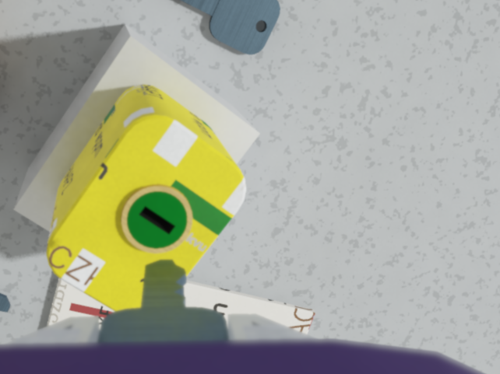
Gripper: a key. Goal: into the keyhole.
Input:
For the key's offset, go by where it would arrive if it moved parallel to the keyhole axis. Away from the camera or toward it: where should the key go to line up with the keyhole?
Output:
Toward it
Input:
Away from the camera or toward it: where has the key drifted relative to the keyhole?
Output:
Away from it
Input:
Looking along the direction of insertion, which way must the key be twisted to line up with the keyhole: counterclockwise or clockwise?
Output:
clockwise
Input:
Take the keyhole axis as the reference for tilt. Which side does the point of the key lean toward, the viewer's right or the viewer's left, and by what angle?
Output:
The viewer's right, 5°
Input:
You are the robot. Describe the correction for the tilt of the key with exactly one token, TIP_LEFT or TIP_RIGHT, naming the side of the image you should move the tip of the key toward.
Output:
TIP_LEFT
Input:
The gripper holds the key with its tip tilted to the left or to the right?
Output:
The tip is tilted to the right.
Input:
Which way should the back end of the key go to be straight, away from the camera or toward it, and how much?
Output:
Away from the camera, 2 degrees.
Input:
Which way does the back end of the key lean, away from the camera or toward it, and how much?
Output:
Toward the camera, 2 degrees.
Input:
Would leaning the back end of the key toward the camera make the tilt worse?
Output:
Yes
